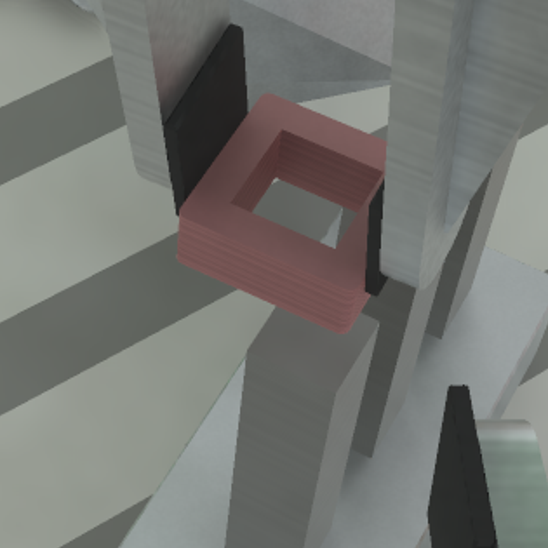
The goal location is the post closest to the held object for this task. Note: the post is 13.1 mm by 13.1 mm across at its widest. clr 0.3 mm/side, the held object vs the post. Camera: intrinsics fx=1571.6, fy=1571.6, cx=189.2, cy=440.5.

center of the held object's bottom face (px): (300, 234)
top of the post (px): (313, 335)
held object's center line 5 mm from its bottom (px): (304, 208)
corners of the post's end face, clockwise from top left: (292, 280), (380, 321), (335, 393), (246, 350)
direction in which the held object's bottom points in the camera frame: [-0.04, 0.54, 0.84]
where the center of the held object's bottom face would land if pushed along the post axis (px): (288, 314)
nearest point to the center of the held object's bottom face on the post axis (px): (327, 257)

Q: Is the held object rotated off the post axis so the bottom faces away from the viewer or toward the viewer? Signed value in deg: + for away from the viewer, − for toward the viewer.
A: -2

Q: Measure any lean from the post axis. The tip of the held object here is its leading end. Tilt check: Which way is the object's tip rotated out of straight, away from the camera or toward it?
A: The tip is rotated 2° toward the camera.

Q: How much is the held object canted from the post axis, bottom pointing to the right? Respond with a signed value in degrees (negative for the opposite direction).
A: 0

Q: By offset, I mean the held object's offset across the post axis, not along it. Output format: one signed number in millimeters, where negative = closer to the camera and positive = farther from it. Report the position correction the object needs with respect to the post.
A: -2.8

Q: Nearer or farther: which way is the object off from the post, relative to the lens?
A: Farther

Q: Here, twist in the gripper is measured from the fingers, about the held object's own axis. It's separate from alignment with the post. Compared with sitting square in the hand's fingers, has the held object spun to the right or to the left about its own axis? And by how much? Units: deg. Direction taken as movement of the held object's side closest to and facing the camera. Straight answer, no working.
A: 0°

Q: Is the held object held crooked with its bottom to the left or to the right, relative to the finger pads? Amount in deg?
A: left, 3°
